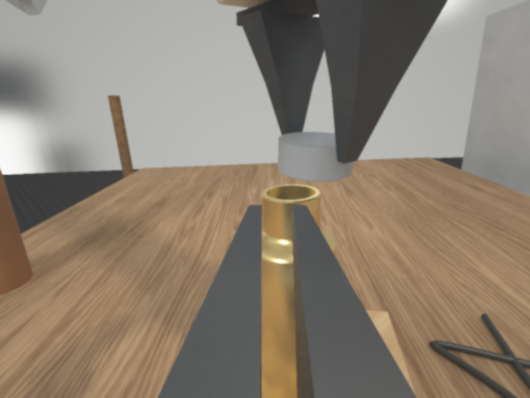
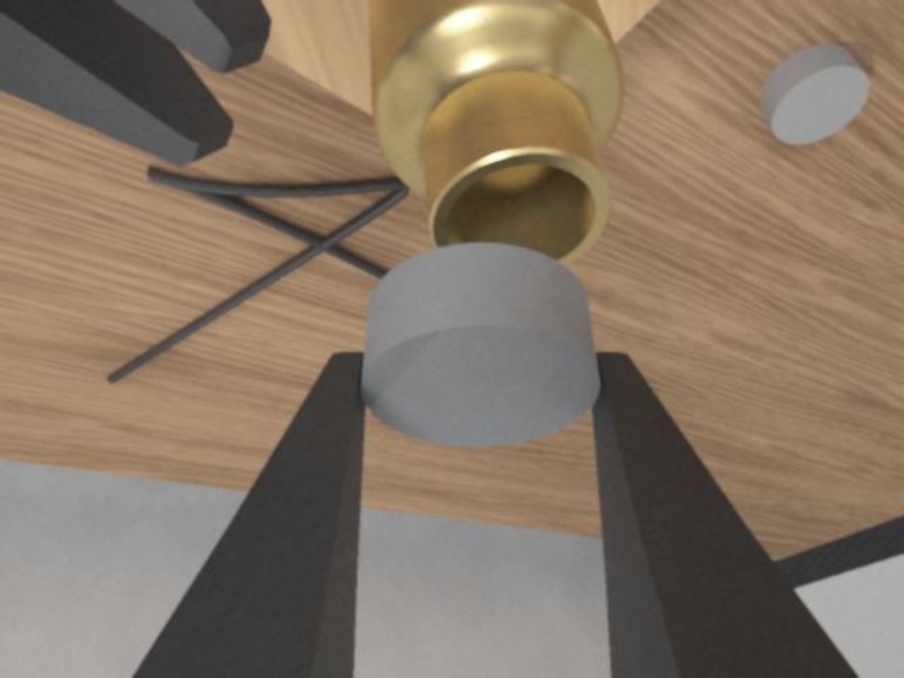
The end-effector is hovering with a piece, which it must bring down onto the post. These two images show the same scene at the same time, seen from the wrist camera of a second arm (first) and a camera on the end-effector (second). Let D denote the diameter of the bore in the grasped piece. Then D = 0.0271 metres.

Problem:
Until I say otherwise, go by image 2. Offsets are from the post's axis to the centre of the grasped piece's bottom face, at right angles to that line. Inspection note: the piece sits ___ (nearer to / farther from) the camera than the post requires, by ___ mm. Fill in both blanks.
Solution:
Farther from, 6 mm
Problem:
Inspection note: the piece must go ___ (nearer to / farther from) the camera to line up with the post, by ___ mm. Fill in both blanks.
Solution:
Nearer to, 6 mm
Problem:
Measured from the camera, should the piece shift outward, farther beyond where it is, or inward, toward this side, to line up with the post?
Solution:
Inward
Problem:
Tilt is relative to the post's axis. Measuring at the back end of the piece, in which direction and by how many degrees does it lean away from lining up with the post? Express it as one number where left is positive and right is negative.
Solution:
+5°
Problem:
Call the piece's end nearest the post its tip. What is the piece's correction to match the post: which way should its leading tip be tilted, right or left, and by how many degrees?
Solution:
Left, 5 degrees
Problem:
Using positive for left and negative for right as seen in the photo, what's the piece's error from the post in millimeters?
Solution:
+8 mm
